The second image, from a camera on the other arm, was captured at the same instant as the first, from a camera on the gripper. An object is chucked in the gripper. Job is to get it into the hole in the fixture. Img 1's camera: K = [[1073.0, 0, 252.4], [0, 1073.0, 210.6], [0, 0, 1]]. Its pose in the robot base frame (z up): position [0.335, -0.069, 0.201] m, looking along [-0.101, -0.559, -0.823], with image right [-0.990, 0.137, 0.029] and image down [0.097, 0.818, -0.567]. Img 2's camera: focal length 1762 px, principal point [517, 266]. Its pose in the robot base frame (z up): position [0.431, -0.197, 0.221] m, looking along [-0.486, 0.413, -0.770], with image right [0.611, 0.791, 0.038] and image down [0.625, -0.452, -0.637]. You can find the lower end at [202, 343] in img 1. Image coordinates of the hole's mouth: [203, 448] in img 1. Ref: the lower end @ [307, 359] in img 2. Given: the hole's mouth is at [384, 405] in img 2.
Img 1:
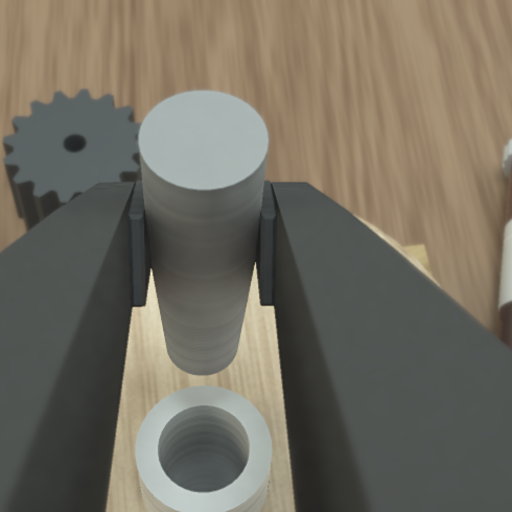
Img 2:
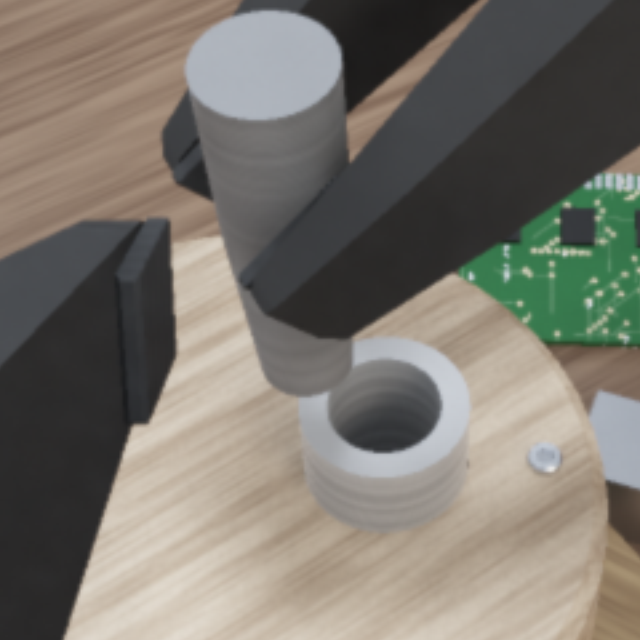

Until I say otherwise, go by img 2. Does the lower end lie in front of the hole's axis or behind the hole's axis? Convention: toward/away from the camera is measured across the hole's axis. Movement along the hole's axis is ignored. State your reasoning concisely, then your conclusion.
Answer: Img 2: lower end at [307, 359], hole at [384, 405]
Img 1: lower end at [202, 343], hole at [203, 448]
Let g be the gap along the axis, d the offset away from img 2's camera, and s the offset to the right in img 2
s ≈ -8.4 mm
In img 2 it looks 5.4 mm out along the axis: 0.57 g + 0.82 d + 0.03 s = 5.4
In img 1 it looks 14.4 mm out along the axis: 0.38 g - 0.41 d - 0.83 s = 14.4
Solving: g = 15.4 mm, d = -3.8 mm
=> in front
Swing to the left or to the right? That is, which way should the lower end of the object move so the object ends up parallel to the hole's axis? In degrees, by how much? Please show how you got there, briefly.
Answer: Lower end at [307, 359]
30 mm back along its center line: [280, 175]
If it were straight, that would be at [290, 174]
The difference has a component of 10.7 px to the left
At about 10.43 px/mm, that's 10.7 / 10.43 = 1.0 mm
Its top leans asin(1.0 / 30) = 2° that way, so its lower end points to the right
=> 2 degrees left
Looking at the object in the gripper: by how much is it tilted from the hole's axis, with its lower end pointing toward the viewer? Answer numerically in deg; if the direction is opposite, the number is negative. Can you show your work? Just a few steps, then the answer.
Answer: Lower end at [307, 359]
30 mm back along its center line: [280, 175]
If it were straight, that would be at [290, 174]
The difference has a component of 0.2 px toward the viewer
At about 7.62 px/mm, that's 0.2 / 7.62 = 0.0 mm
Its top leans asin(0.0 / 30) = 0° that way
=> 0
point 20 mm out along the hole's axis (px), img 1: [202, 390]
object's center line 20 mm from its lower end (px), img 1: [202, 265]
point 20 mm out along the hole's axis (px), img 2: [381, 300]
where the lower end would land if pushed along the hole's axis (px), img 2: [314, 438]
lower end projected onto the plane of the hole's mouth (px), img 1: [203, 390]
